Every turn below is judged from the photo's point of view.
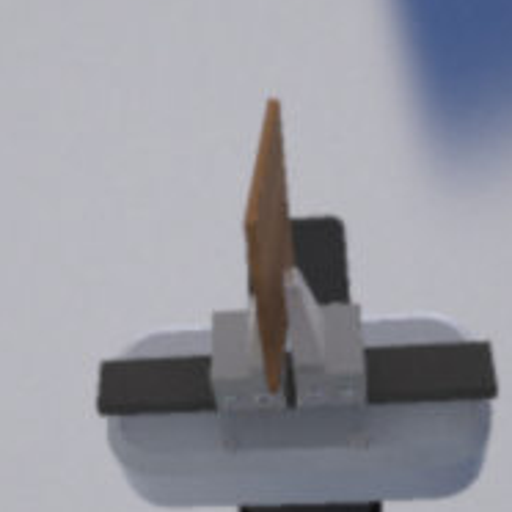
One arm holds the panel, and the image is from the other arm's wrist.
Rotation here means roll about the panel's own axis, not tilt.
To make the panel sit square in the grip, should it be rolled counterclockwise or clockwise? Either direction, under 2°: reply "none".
counterclockwise
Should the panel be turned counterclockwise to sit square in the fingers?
yes
